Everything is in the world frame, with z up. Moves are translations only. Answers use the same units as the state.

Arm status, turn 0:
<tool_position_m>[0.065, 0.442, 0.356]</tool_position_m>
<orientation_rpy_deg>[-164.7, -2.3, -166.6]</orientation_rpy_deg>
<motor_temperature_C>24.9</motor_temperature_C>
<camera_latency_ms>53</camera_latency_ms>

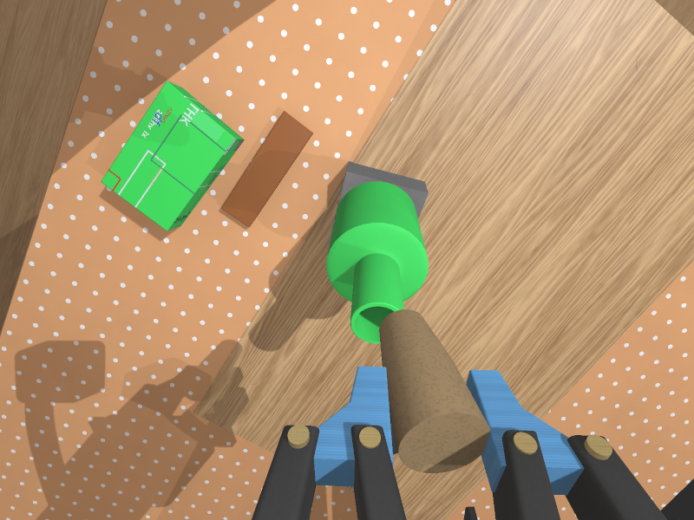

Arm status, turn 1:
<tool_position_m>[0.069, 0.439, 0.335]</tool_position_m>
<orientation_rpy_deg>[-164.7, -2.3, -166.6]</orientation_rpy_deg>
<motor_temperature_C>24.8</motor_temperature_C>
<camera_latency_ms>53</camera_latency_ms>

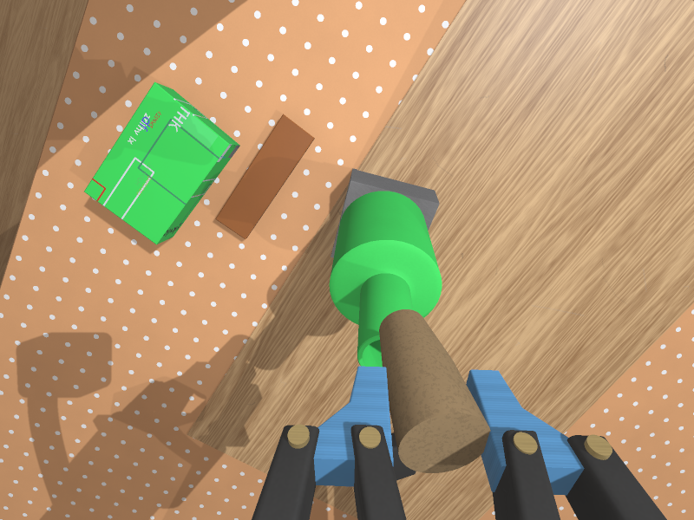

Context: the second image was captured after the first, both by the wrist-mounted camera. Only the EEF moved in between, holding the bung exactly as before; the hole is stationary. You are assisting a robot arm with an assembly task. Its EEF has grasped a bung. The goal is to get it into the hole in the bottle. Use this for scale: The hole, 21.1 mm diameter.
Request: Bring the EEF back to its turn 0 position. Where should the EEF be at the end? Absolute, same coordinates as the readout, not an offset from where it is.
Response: [0.065, 0.442, 0.356]
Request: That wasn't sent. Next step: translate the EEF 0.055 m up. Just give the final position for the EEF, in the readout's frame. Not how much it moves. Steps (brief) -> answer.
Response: Now at [0.069, 0.439, 0.335]
Move by [0.000, 0.000, 0.055]
x: 0.069 + 0.000 = 0.069
y: 0.439 + 0.000 = 0.439
z: 0.335 + 0.055 = 0.390
=> [0.069, 0.439, 0.390]
